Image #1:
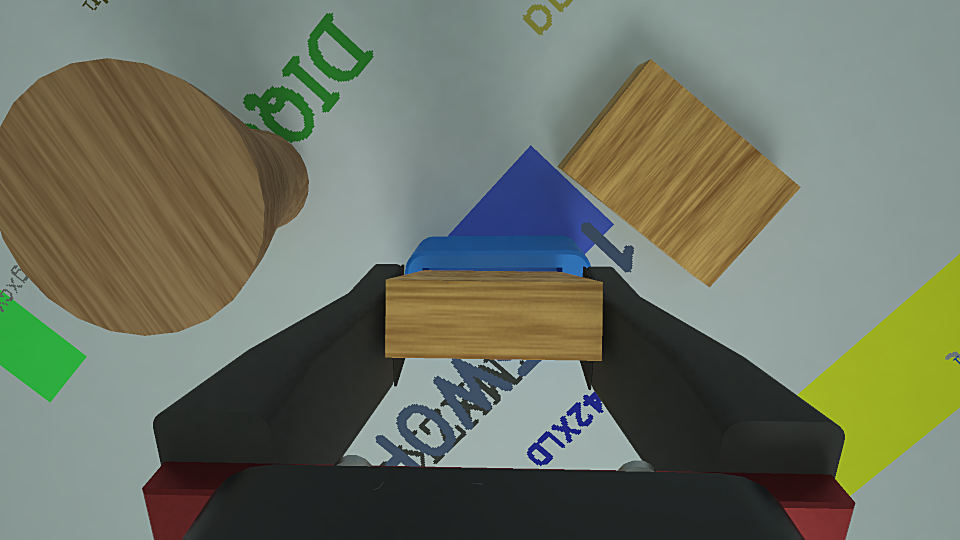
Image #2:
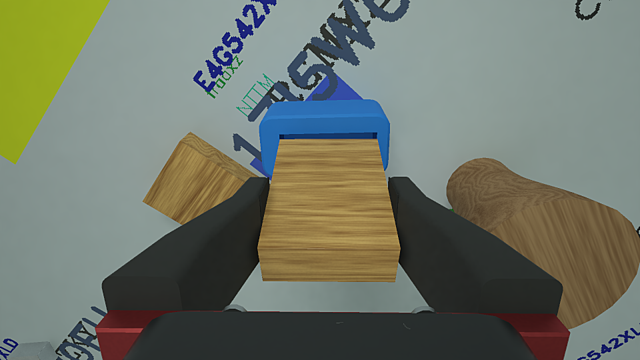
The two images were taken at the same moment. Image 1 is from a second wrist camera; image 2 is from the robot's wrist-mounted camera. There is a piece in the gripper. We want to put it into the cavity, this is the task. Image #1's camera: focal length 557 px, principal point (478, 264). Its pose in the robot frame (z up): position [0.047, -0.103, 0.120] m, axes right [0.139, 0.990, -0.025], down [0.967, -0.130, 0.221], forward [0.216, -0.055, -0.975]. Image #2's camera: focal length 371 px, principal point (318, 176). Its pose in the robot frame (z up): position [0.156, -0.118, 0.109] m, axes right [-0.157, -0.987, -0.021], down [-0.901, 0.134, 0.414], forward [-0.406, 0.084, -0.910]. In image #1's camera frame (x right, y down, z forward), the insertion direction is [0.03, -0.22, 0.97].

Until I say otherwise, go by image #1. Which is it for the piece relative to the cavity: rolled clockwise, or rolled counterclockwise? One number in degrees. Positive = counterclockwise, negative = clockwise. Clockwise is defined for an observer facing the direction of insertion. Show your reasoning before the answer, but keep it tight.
Across its leading end, its midline runs from (424, 294) to (560, 296)
Matched to the cavity, that would run from (424, 296) to (560, 295)
So it's rolled about 1° clockwise
So: -1
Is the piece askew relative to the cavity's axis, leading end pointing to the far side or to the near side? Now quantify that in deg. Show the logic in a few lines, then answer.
If it were straight, the piece would be seen about 16° from end-on
It's seen about 4° from end-on
Its rear end leans 16 - 4 = 12° to the near side, so its leading end points to the far side
So: 12 degrees to the far side
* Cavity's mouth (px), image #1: (492, 293)
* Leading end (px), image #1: (492, 295)
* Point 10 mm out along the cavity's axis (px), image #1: (492, 302)
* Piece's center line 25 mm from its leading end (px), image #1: (492, 302)
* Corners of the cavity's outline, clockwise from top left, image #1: (422, 268), (562, 267), (561, 318), (424, 318)
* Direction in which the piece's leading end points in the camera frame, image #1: [0.02, -0.02, 1.00]
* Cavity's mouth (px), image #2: (328, 150)
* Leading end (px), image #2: (328, 153)
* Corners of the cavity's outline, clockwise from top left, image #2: (279, 134), (377, 132), (376, 166), (281, 168)
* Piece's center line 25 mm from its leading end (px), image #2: (328, 187)
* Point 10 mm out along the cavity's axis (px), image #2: (328, 158)
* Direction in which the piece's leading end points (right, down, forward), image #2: [0.02, -0.59, 0.81]
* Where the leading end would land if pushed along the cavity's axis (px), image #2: (328, 151)
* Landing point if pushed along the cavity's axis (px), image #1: (492, 292)
